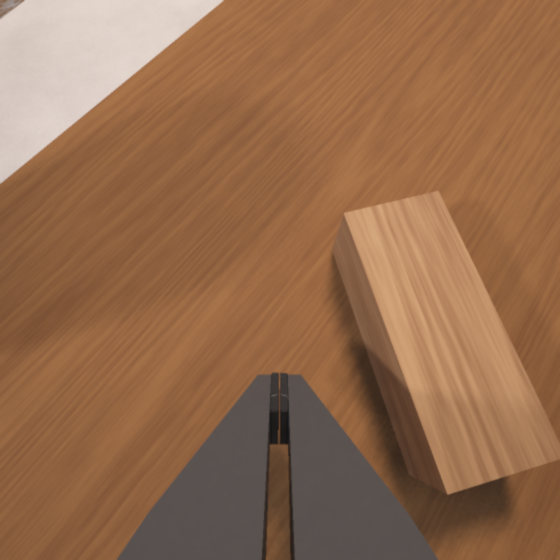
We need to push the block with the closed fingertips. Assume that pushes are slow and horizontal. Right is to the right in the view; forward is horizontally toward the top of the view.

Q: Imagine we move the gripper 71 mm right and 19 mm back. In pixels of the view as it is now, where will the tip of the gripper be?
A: (542, 461)

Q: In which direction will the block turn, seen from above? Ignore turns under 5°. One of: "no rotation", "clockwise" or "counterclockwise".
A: counterclockwise

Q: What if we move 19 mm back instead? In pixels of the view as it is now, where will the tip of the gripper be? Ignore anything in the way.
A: (279, 459)

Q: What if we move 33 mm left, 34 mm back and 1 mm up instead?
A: (149, 526)

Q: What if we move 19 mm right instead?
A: (345, 388)
